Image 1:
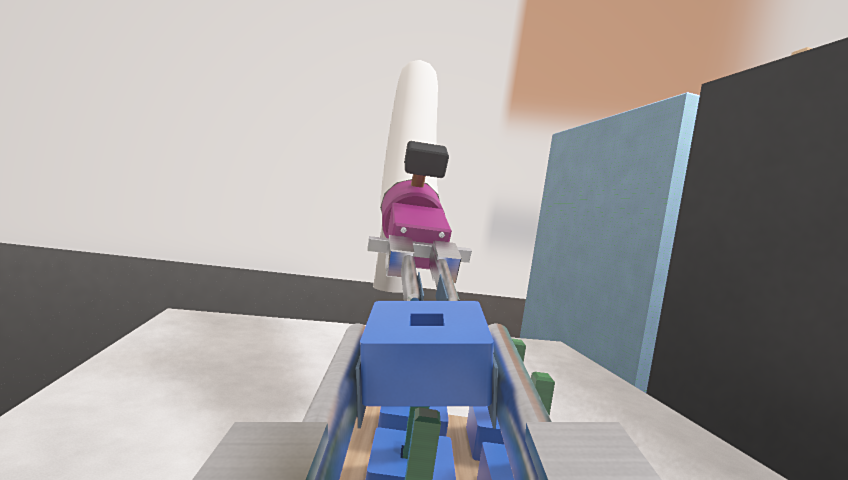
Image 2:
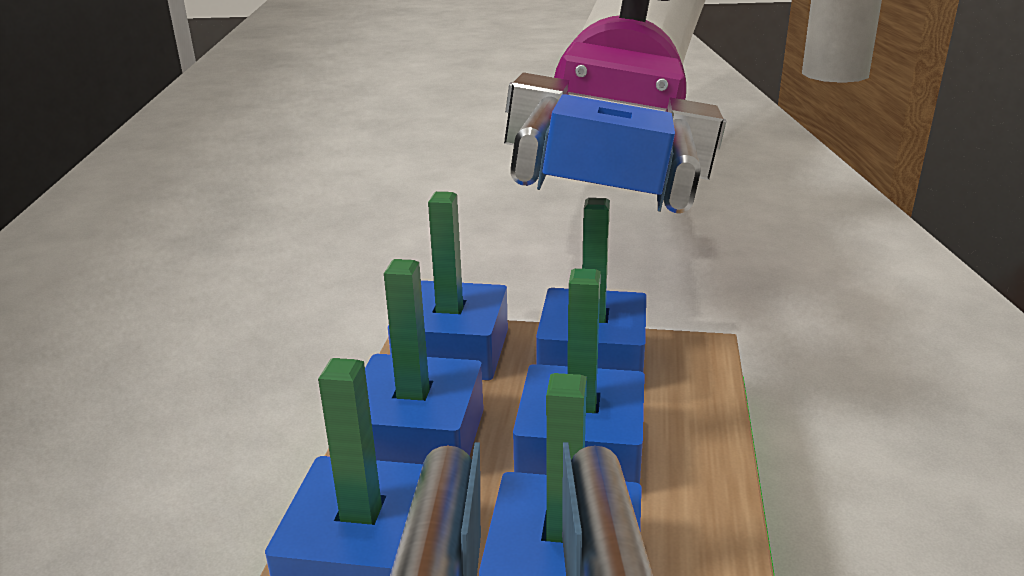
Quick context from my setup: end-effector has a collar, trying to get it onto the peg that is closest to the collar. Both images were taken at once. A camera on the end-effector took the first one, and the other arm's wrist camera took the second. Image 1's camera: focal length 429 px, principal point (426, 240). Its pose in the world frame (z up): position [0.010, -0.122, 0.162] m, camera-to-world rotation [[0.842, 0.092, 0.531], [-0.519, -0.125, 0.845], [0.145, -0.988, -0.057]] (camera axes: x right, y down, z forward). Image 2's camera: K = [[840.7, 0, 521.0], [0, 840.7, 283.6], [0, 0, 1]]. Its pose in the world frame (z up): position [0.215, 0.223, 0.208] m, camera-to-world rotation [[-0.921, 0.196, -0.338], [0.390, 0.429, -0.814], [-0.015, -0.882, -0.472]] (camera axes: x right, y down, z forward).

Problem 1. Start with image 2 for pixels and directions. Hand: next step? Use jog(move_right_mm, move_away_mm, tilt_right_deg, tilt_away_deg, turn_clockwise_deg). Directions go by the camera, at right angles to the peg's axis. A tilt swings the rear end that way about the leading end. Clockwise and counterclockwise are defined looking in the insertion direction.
jog(-2.0, 1.9, -9, -6, 0)
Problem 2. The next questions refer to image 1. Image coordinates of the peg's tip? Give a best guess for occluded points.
(428, 412)
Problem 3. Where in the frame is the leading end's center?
(426, 374)
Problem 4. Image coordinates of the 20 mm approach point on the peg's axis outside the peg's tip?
(437, 353)
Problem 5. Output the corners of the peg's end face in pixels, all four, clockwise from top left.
(419, 407), (436, 409), (437, 418), (419, 415)
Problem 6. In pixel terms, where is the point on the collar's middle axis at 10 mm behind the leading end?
(426, 346)
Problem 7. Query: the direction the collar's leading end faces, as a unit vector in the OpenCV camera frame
[0.00, 0.98, 0.18]
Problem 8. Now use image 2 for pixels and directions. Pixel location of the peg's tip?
(597, 201)
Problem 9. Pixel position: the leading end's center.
(604, 170)
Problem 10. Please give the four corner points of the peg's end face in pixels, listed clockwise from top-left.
(588, 197), (606, 198), (605, 204), (587, 204)
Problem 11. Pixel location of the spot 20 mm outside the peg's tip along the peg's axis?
(598, 144)
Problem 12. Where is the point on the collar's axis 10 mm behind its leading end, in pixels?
(609, 140)
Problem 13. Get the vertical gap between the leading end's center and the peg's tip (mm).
11.7
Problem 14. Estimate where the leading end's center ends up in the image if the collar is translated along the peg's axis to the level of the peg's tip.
(603, 203)
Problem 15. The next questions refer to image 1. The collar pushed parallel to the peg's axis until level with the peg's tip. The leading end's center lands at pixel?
(421, 409)
